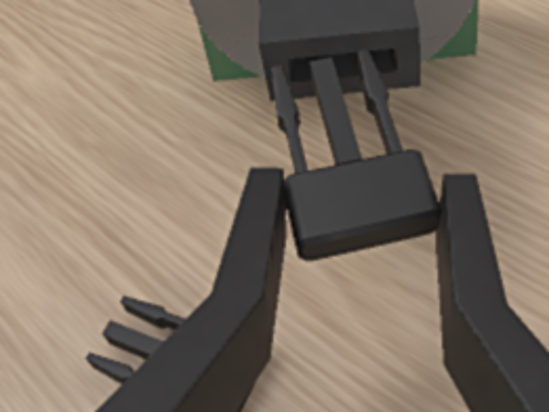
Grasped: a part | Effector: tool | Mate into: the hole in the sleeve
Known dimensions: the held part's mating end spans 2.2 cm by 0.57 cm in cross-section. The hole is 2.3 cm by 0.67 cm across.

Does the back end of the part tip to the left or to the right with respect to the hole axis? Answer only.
Right

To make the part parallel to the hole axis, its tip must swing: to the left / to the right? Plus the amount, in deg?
10.0 degrees right

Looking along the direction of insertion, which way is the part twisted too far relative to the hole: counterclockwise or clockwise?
clockwise

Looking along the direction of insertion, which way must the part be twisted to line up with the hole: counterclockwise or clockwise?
counterclockwise
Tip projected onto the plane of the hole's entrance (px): [320, 56]
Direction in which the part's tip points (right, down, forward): [-0.25, -0.78, 0.57]
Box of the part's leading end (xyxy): [271, 48, 368, 85]
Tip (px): [320, 67]

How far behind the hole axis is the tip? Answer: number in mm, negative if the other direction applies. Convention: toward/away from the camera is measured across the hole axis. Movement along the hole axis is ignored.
-3

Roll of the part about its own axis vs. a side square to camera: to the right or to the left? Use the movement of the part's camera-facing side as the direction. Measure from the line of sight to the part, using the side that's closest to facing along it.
Right
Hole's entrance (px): [342, 65]
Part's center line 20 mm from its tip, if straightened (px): [324, 139]

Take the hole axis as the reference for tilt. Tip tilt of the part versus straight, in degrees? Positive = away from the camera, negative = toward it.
-9.6°

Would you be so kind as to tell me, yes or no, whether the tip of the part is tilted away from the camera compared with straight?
No
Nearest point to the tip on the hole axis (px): [343, 76]
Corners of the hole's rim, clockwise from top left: [285, 59], [396, 48], [397, 72], [289, 83]

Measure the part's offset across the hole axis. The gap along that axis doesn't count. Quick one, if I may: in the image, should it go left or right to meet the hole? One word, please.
right

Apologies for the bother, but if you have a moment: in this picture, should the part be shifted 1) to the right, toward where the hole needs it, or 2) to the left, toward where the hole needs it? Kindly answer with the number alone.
1

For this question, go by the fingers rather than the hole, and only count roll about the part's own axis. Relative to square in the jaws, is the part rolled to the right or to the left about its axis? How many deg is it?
0.2 degrees left
